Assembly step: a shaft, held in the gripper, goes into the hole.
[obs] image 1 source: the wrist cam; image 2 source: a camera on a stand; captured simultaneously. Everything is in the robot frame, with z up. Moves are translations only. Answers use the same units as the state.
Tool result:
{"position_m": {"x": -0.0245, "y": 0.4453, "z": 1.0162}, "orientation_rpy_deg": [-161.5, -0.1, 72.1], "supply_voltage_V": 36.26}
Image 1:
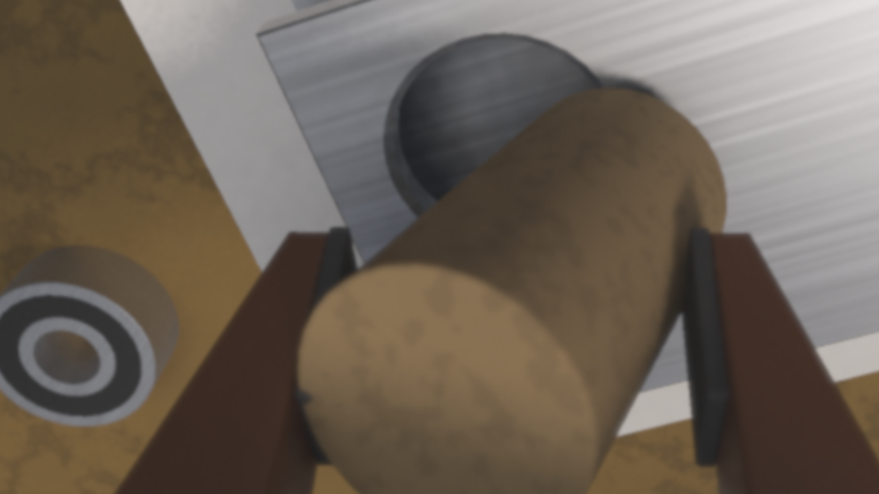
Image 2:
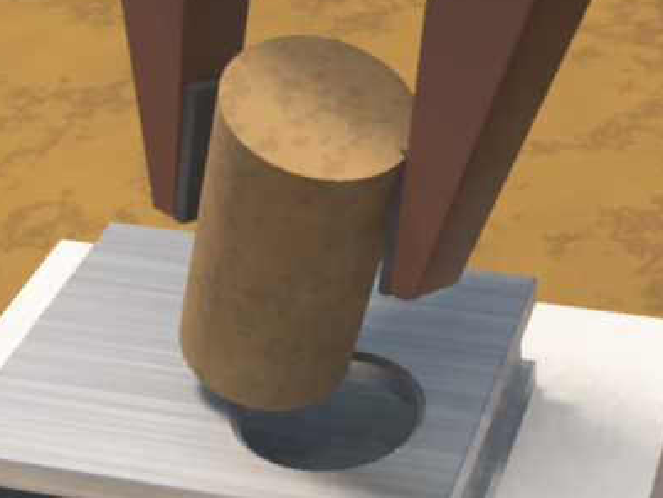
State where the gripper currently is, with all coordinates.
{"x": -0.0245, "y": 0.4453, "z": 1.0162}
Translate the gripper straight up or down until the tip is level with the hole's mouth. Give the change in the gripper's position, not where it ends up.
{"x": 0.0000, "y": 0.0000, "z": -0.0051}
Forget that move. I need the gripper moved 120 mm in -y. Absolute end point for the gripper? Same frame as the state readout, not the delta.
{"x": -0.0245, "y": 0.3253, "z": 1.0162}
